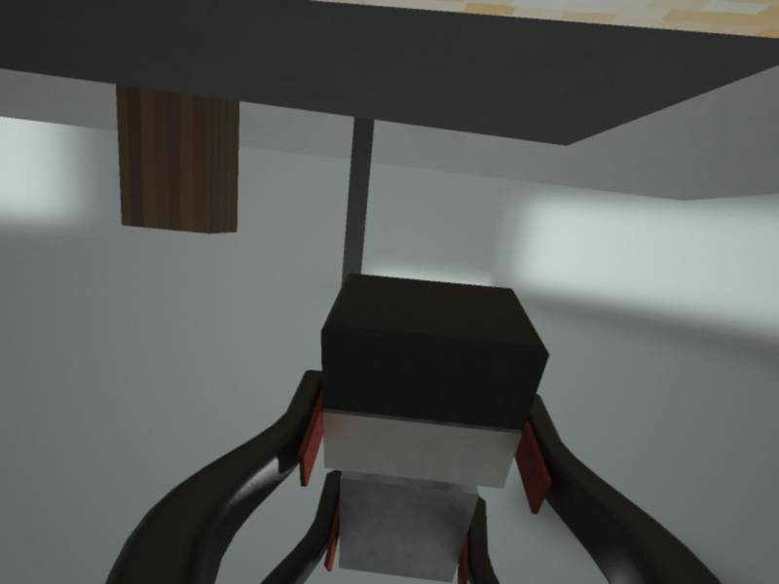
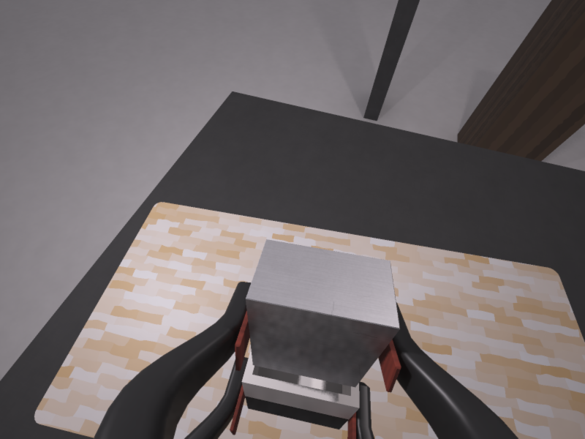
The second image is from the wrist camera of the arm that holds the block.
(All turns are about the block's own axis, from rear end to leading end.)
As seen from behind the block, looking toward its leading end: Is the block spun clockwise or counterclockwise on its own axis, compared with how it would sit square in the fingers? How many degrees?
3.6° clockwise

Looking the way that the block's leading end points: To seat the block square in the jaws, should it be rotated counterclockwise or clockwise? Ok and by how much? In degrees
3.6° counterclockwise
